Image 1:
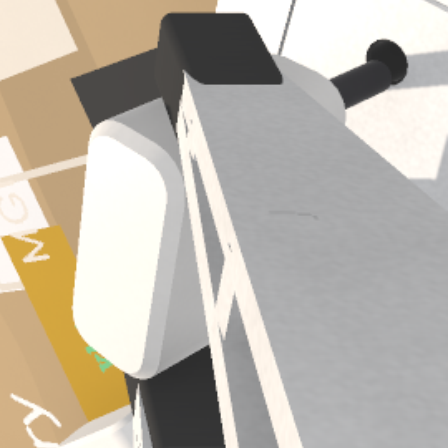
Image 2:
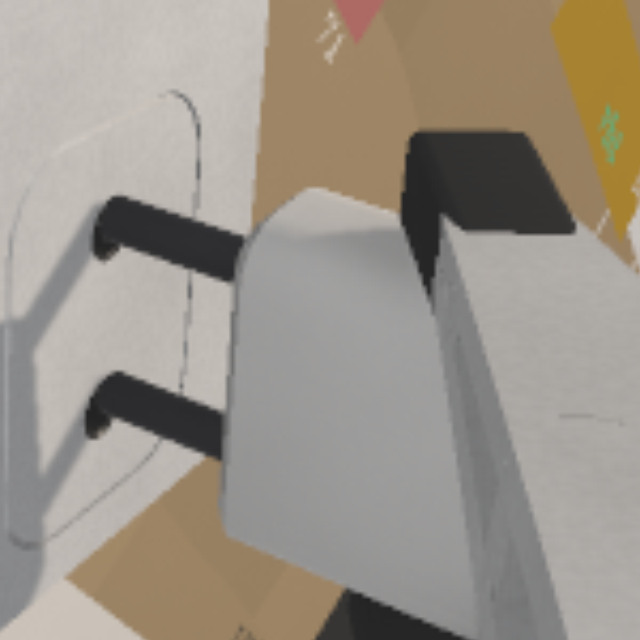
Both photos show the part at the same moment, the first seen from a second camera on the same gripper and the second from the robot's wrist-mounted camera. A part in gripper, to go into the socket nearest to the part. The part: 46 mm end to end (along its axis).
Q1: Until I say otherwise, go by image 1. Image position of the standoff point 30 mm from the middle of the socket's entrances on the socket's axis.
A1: (208, 196)
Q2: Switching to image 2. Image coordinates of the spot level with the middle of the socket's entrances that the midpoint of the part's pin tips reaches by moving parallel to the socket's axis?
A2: (103, 304)
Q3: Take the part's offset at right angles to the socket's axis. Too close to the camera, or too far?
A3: Too close.
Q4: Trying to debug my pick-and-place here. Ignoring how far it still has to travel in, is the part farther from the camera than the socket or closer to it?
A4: Closer
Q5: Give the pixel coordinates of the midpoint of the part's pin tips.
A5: (107, 305)
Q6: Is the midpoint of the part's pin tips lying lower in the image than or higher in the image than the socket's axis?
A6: higher
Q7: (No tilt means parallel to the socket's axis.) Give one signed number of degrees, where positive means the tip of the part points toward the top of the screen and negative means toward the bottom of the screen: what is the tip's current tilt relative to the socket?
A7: 2
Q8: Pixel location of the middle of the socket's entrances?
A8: (106, 321)
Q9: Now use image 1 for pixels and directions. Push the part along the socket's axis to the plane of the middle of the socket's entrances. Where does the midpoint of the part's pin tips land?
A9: (365, 135)
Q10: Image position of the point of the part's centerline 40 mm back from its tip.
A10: (155, 239)
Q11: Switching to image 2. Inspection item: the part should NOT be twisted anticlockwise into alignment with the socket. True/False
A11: True
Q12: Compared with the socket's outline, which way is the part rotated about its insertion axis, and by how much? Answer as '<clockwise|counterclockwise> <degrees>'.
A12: counterclockwise 5
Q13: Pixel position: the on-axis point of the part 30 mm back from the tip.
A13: (397, 415)
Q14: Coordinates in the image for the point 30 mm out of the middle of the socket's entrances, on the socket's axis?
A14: (397, 418)
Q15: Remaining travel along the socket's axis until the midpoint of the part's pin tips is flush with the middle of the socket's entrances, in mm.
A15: 0.5 mm
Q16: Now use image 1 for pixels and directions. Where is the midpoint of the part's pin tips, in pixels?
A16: (363, 136)
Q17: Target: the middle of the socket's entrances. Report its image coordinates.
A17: (366, 121)
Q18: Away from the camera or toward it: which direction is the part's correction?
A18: Toward the camera.
